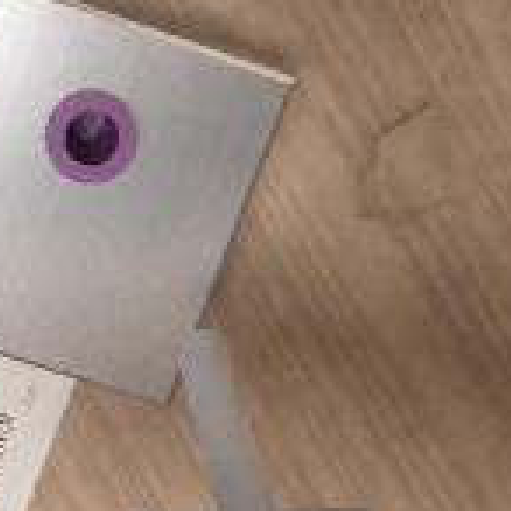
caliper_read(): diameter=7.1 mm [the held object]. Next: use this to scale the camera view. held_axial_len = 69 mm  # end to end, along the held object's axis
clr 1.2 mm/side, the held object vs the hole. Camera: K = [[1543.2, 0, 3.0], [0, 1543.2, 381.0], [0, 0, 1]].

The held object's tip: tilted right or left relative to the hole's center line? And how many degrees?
1° right
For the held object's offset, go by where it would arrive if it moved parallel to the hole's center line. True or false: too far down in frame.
True
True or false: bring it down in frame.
False
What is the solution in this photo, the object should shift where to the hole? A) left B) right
A
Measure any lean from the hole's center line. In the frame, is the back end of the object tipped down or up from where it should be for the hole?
down
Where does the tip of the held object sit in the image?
(200, 349)
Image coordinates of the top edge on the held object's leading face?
(201, 328)
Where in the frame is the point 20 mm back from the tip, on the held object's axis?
(217, 407)
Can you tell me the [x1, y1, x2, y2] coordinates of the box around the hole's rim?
[64, 110, 119, 165]
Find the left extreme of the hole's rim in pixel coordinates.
(64, 138)
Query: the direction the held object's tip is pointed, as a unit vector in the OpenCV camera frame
[0.00, -0.42, 0.91]
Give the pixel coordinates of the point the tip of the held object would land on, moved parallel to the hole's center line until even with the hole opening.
(168, 286)
